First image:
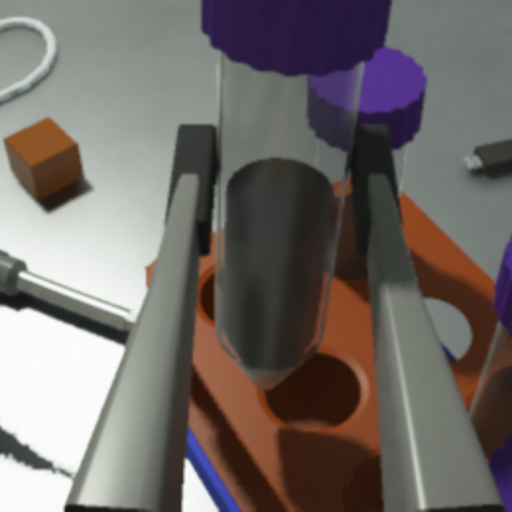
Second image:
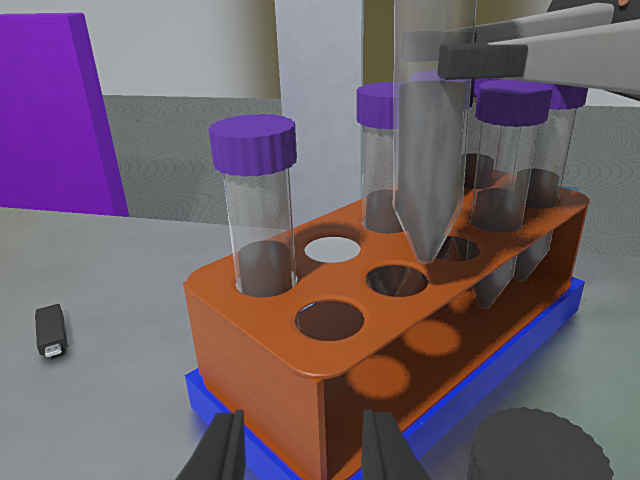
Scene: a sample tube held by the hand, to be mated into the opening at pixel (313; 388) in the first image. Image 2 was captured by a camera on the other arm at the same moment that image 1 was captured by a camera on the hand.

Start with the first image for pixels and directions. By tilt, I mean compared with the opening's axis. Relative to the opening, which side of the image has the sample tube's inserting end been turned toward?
Left
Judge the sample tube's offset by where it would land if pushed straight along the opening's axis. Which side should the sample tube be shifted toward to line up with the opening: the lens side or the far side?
the far side
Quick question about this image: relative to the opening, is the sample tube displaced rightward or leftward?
It's displaced leftward.
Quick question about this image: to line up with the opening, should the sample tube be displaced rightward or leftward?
It should be displaced rightward.
